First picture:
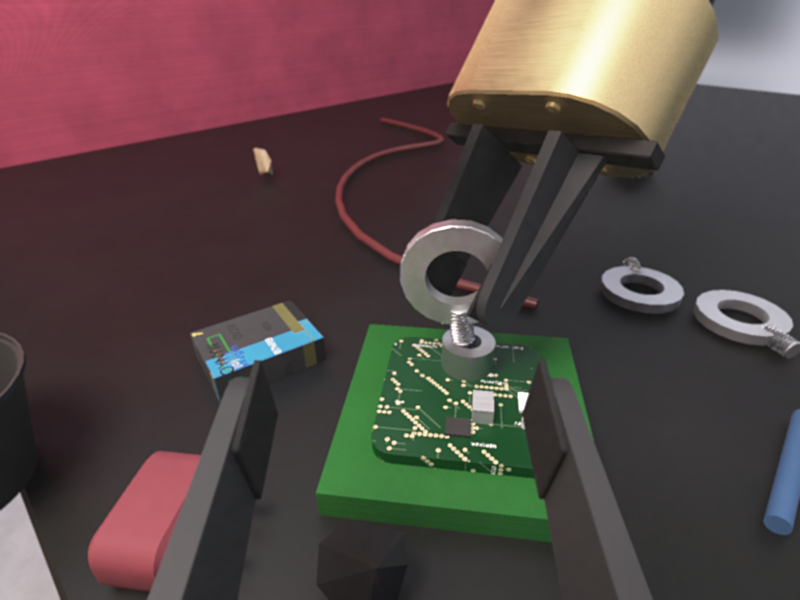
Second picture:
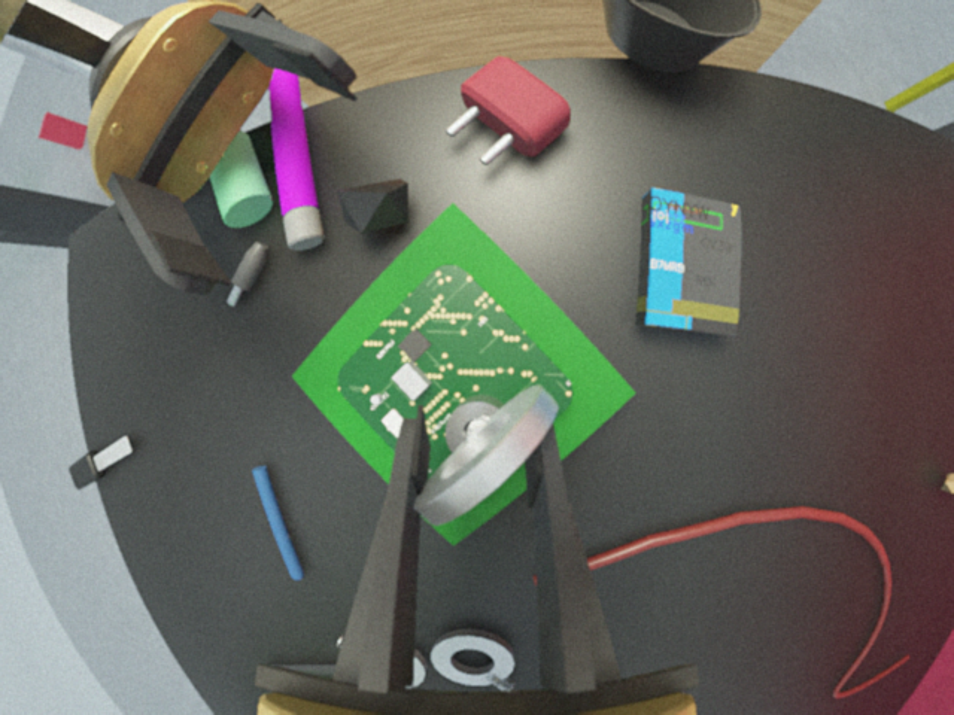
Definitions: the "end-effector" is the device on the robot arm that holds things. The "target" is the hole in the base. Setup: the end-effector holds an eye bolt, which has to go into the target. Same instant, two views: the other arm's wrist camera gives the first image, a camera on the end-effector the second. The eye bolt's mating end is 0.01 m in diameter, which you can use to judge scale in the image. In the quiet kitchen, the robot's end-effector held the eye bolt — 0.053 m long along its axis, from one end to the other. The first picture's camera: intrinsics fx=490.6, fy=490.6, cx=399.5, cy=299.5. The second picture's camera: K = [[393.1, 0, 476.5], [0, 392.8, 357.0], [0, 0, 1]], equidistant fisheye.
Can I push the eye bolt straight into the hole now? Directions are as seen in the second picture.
No. Tilt the eye bolt's rear end 3.4° left and 7.3° farther from the camera, pivoting on its tip. Move the eye bolt 1.3 mm left and 2.0 mm farther from the camera. Then slide it straight in.

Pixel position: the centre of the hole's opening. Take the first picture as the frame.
(468, 340)

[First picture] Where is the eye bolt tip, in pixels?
(463, 338)

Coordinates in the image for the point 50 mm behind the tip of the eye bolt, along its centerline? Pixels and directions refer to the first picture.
(451, 229)

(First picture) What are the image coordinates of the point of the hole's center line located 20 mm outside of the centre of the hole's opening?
(472, 300)

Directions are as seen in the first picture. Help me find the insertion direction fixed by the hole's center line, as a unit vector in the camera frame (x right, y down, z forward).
[0.01, 0.84, 0.54]

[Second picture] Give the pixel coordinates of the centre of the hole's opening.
(478, 434)

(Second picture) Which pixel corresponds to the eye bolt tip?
(483, 431)

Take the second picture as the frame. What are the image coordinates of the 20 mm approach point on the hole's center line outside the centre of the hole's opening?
(470, 454)

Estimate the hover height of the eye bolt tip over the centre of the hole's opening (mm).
0.7 mm

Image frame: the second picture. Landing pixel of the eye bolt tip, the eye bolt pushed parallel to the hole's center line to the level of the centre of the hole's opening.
(483, 430)

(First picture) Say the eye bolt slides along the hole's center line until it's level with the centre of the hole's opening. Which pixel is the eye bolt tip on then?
(463, 340)
